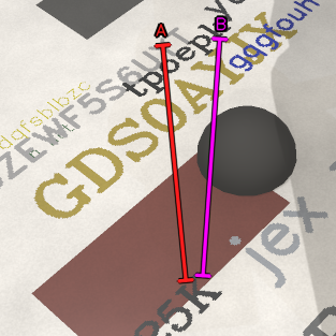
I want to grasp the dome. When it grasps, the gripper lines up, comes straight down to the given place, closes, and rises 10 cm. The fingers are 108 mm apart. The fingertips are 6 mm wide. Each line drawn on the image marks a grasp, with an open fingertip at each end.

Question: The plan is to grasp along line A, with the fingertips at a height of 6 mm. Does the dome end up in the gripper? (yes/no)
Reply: no
